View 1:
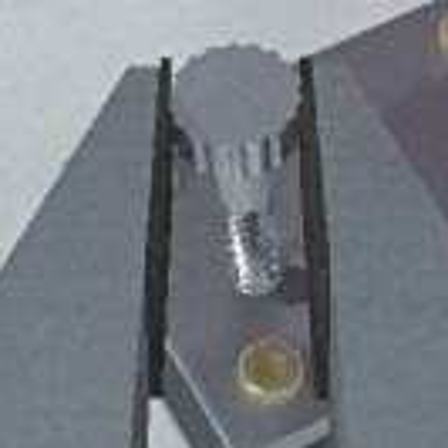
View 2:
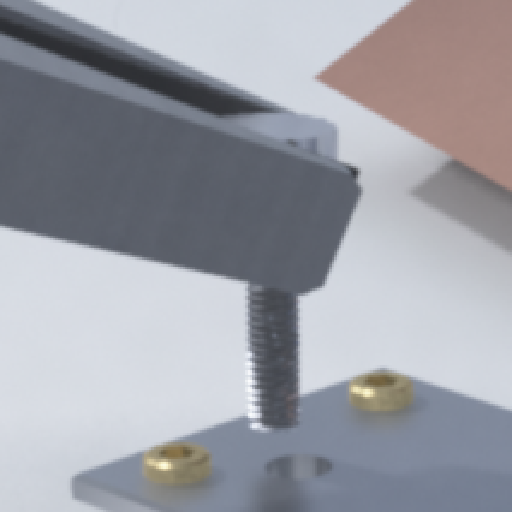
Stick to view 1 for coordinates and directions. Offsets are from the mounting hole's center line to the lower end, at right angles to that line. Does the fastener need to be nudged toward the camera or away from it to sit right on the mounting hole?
Away from it
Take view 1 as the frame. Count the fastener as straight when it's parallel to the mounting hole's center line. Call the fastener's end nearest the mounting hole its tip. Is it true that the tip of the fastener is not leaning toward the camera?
No
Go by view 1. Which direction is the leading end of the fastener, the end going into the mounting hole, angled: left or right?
right
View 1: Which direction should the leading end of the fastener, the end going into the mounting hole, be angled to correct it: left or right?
left
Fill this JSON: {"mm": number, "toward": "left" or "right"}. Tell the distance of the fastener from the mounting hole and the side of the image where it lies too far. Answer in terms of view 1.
{"mm": 3, "toward": "left"}
